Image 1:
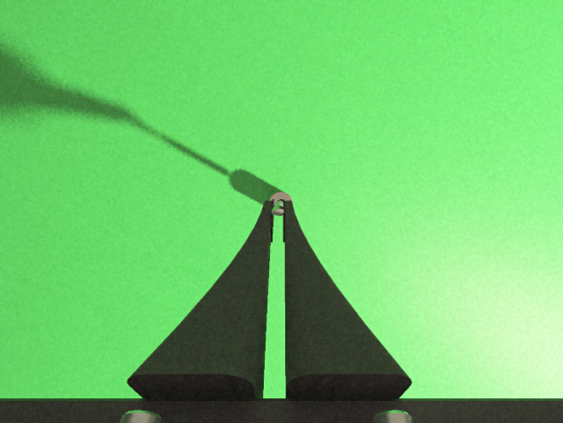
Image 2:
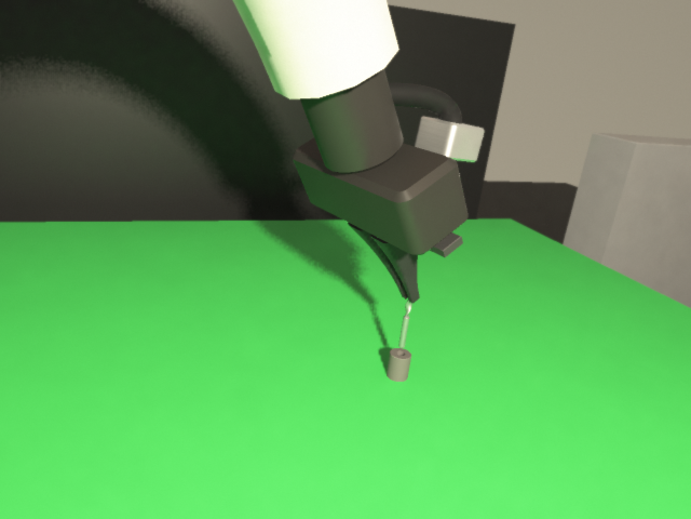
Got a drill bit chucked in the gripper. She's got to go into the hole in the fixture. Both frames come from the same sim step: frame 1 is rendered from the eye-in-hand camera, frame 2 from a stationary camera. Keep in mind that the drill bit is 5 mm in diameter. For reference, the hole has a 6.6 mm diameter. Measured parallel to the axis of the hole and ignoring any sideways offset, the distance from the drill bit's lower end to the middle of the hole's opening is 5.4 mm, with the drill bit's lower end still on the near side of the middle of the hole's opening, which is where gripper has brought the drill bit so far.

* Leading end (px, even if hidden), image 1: (279, 204)
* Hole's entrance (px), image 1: (280, 204)
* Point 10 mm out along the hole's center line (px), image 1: (280, 204)
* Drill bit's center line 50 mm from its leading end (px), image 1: (278, 210)
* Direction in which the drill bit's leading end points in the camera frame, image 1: [0.00, -0.10, 1.00]
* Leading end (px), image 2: (401, 346)
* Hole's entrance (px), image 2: (400, 353)
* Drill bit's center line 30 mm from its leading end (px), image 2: (407, 312)
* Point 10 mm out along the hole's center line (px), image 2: (402, 342)
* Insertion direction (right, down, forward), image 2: [-0.11, 0.93, 0.35]
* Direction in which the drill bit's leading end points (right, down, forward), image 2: [-0.11, 0.93, 0.36]
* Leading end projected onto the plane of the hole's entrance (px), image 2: (400, 352)
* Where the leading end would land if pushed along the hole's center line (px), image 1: (279, 203)

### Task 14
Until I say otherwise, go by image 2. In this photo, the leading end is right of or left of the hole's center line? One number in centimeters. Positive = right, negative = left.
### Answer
-0.04
